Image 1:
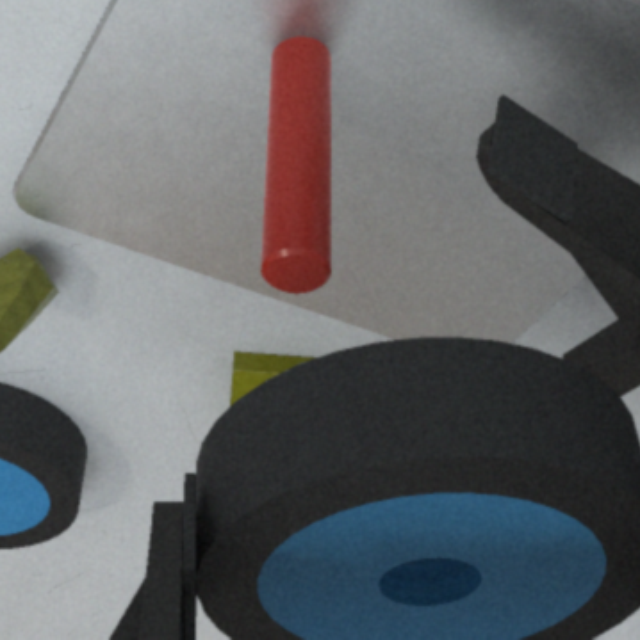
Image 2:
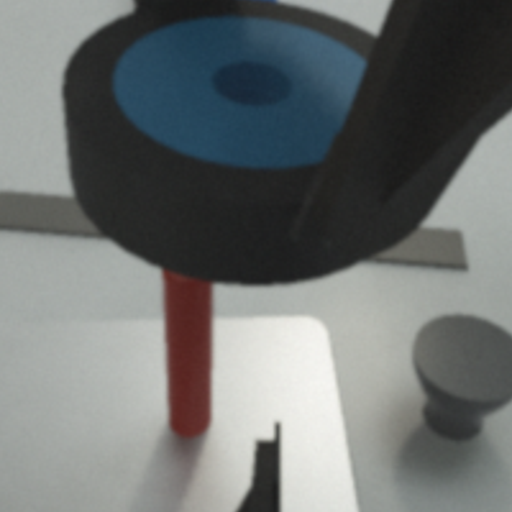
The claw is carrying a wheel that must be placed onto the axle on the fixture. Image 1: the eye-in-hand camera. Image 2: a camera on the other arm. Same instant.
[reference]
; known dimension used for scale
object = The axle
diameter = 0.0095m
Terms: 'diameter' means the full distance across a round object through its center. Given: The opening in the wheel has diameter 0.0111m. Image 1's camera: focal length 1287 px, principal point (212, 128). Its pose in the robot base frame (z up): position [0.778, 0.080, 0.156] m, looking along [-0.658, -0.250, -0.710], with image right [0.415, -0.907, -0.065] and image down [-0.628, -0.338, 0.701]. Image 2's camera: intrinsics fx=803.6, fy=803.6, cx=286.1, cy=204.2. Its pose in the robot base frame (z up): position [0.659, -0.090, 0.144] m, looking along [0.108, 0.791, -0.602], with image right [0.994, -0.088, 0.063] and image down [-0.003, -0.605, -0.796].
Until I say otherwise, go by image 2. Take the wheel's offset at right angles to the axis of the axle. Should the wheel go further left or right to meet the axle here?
left

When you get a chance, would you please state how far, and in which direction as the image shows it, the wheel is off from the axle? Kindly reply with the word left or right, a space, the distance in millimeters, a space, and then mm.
right 9.0 mm

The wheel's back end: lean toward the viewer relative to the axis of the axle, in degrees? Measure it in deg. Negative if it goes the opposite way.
4

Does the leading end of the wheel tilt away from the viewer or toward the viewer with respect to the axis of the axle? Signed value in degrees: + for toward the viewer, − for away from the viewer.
-4

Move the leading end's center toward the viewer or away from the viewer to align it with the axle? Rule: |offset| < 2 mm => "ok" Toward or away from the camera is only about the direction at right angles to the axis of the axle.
away

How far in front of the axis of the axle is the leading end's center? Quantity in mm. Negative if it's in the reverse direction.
11.2

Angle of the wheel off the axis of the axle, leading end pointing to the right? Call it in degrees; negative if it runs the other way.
-2

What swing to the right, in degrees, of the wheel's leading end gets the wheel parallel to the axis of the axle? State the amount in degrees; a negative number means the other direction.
2
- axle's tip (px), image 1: (295, 274)
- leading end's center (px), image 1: (413, 463)
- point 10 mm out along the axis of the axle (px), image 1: (294, 335)
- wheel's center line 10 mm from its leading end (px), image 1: (424, 543)
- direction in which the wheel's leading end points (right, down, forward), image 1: [-0.01, -0.70, 0.72]
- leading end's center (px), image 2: (244, 166)
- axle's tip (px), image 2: (187, 265)
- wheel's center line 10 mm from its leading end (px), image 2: (249, 110)
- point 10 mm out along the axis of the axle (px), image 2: (187, 222)
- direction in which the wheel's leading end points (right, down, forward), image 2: [-0.11, 0.75, 0.65]
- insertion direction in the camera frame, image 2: [-0.06, 0.80, 0.60]
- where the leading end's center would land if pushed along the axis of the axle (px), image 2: (238, 309)
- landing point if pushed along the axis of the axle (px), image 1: (403, 265)
